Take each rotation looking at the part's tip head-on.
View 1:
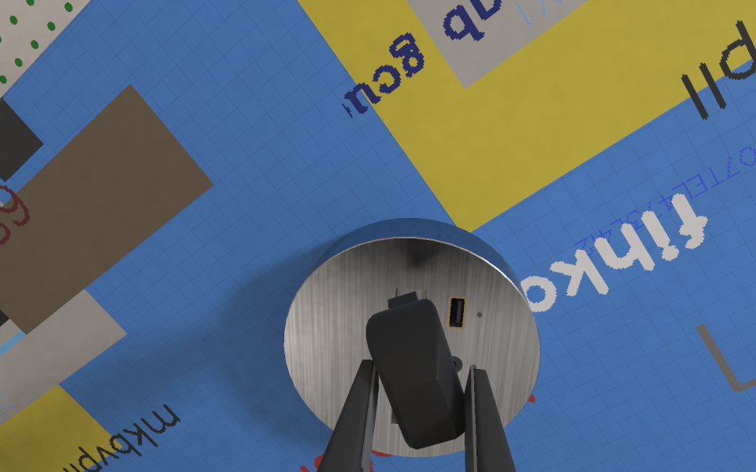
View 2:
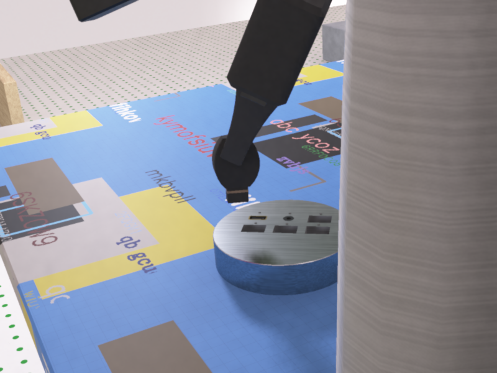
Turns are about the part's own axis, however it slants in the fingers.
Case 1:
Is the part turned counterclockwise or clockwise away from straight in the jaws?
Clockwise
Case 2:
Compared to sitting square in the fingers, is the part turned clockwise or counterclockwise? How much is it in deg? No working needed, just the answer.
19.5 degrees clockwise
